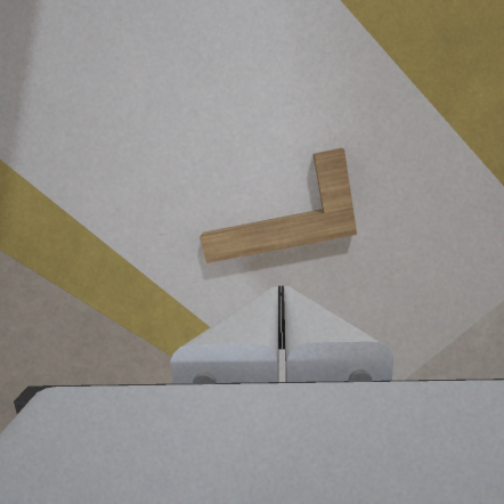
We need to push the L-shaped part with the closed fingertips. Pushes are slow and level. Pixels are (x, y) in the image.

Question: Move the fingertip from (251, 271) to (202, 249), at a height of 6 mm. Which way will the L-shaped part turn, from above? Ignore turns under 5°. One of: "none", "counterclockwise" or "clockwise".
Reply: clockwise
